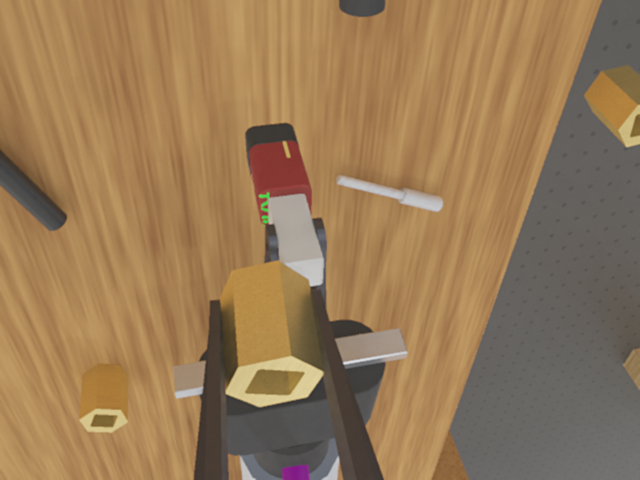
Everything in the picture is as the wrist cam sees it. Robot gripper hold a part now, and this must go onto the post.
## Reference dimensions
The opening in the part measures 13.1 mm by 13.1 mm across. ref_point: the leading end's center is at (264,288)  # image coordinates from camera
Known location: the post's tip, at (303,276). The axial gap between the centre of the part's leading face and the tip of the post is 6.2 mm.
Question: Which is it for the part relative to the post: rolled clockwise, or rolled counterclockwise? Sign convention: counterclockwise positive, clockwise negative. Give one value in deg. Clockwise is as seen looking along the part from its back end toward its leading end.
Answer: -19
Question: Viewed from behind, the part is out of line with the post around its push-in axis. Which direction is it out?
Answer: Clockwise
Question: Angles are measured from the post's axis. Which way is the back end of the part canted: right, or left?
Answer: It's canted left.
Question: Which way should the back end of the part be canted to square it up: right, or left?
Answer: It should be canted right.
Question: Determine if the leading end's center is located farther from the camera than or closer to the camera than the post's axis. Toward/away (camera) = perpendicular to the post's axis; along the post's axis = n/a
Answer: Closer
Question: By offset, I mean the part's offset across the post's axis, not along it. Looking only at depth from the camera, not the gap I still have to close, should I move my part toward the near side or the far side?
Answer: Toward the far side.
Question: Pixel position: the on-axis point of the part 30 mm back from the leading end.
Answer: (274,378)
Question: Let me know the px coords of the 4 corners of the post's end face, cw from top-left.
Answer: (286,267), (321,262), (320,284), (287,289)
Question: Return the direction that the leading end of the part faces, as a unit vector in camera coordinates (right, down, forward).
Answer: [-0.14, -0.75, 0.64]
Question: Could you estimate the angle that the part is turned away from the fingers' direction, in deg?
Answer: 15°
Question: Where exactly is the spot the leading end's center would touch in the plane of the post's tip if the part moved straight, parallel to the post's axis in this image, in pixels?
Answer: (261,272)
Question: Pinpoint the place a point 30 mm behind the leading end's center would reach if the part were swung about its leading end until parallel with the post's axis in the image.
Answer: (281,375)
